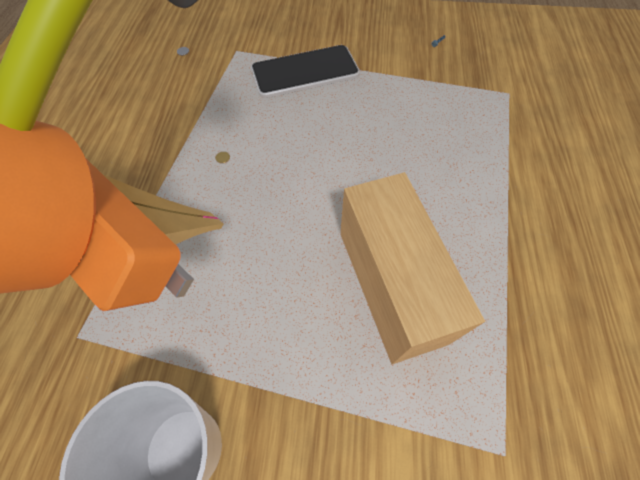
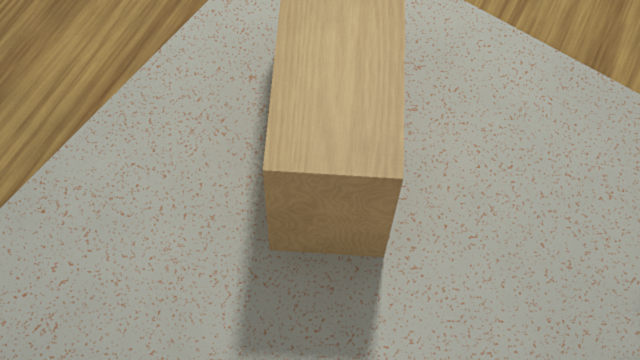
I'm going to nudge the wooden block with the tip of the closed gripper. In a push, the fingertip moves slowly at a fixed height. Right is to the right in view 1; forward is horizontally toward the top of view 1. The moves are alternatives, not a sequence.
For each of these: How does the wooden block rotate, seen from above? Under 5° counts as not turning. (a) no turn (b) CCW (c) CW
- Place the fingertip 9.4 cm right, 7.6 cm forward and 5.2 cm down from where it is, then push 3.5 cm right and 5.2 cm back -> a
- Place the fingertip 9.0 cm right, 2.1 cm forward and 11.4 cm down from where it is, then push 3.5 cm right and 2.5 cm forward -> c
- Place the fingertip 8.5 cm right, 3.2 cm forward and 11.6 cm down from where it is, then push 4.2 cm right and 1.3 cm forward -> c
